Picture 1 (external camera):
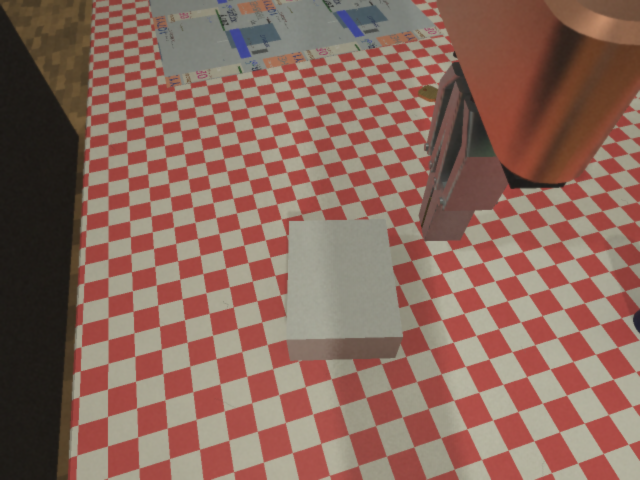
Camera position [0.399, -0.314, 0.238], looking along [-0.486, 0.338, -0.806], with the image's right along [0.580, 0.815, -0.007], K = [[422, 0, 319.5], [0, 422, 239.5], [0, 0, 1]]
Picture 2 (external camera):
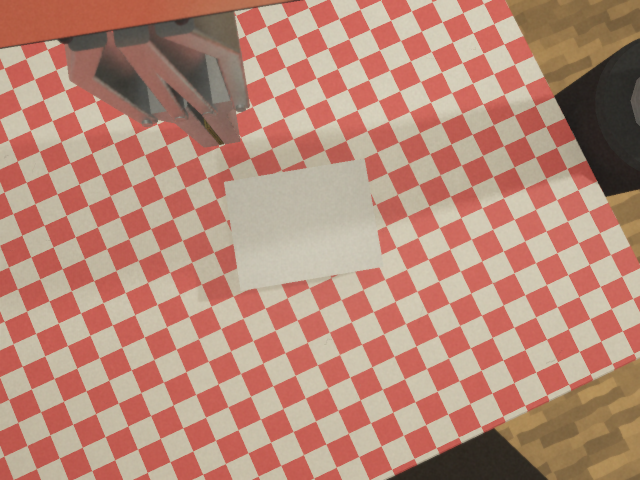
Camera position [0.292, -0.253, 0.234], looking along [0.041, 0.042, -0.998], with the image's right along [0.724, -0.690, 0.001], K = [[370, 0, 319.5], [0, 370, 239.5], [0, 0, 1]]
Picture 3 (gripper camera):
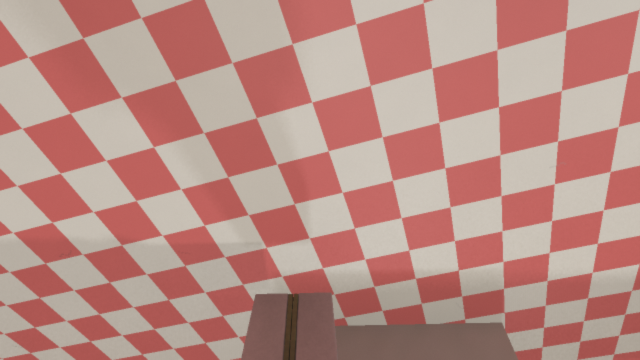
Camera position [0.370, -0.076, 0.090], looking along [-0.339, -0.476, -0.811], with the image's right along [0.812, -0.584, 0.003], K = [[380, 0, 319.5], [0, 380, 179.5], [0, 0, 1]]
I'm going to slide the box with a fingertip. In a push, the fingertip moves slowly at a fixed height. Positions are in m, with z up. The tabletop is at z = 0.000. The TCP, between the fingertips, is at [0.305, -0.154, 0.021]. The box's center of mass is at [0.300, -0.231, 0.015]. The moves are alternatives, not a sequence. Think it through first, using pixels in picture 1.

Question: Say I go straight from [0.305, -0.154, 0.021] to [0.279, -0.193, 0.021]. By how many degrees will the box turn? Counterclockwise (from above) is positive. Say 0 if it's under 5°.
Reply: Center of mass: [339, 286]
Path: [439, 227] to [367, 228]
Looking along the push, its line passes 0.040 m right of the center of mass.
Pushing on the right turns it counterclockwise.
Answer: 19

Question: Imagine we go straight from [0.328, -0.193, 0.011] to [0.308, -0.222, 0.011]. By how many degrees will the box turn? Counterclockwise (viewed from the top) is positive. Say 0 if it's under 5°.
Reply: Center of mass: [339, 286]
Path: [416, 290] to [360, 291]
Looking along the push, its line passes 0.001 m left of the center of mass.
That leaves almost no lever to turn it.
Answer: 0

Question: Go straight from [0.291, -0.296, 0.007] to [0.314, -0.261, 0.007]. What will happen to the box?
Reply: Center of mass: [339, 286]
Path: [242, 339] to [313, 337]
Looking along the push, its line passes 0.029 m right of the center of mass.
Pushing on the right turns it counterclockwise.
Answer: It slides, and turns counterclockwise by about 20° (seen from above).

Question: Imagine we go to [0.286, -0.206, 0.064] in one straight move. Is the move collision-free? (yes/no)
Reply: Path of the gripper's tip: [439, 227] to [364, 200]
Height above the table: 0.021 m to 0.064 m
Nothing is in the way.
Answer: yes

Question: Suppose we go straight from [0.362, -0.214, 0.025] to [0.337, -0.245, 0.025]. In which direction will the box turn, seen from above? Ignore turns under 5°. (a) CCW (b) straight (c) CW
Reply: Center of mass: [339, 286]
Path: [436, 343] to [360, 339]
Looking along the push, its line passes 0.037 m left of the center of mass.
Pushing on the left turns it clockwise.
Answer: c

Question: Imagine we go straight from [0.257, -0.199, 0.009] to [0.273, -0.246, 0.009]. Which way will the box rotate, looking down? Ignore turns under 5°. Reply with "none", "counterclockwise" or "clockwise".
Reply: Center of mass: [339, 286]
Path: [339, 223] to [295, 272]
Looking along the push, its line passes 0.031 m right of the center of mass.
Pushing on the right turns it counterclockwise.
Answer: counterclockwise

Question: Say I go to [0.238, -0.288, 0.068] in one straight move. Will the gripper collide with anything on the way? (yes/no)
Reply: Path of the gripper's tip: [439, 227] to [188, 208]
Height above the table: 0.021 m to 0.068 m
After 0.027 m, a finger hits the box at [384, 218].
Answer: yes

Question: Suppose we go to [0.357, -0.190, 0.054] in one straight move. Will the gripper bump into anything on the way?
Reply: Path of the gripper's tip: [439, 227] to [477, 285]
Height above the table: 0.021 m to 0.054 m
Nothing is in the way.
Answer: No
